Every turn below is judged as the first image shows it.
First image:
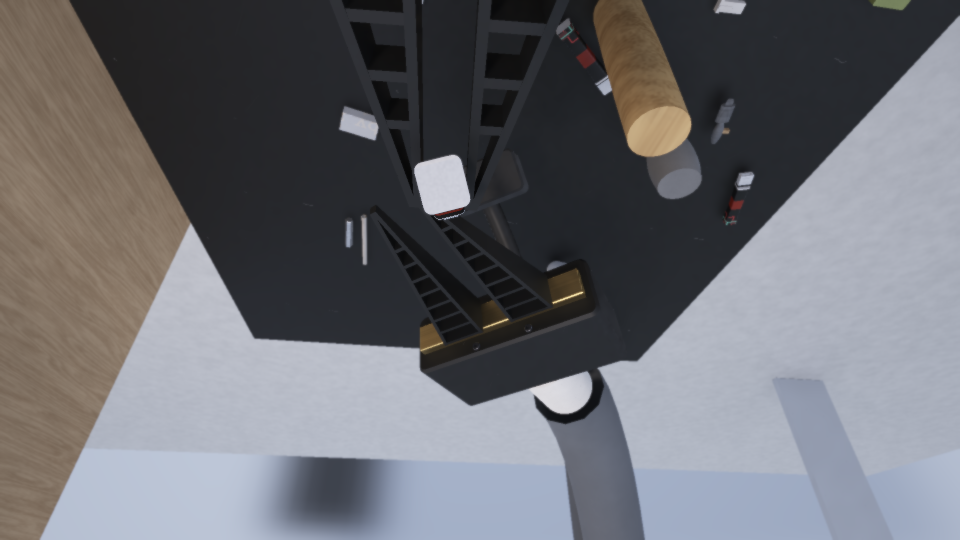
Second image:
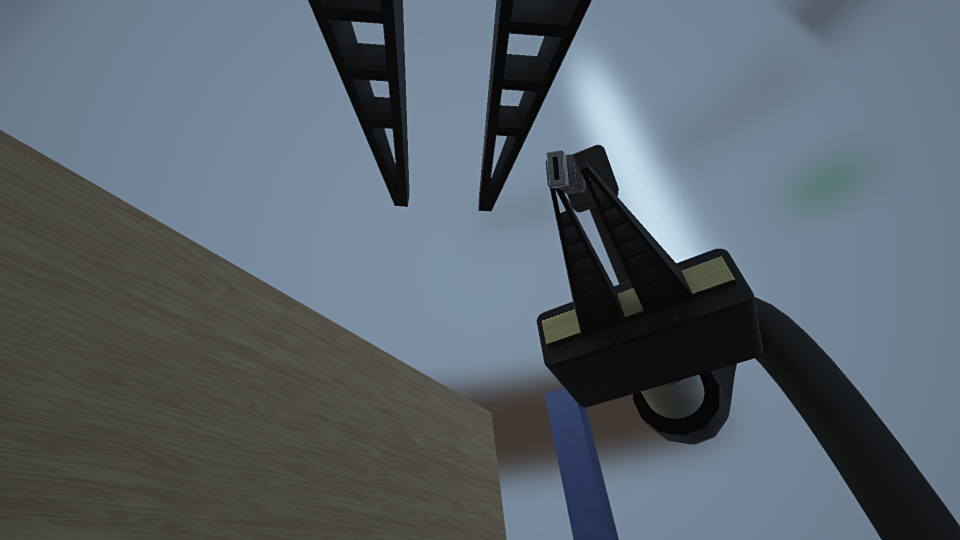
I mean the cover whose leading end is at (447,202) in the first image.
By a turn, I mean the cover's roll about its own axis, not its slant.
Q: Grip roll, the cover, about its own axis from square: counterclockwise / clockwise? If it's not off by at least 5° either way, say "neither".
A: Counterclockwise
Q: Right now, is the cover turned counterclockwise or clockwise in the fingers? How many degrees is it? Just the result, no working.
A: 17° counterclockwise
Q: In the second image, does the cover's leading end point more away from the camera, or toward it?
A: Toward
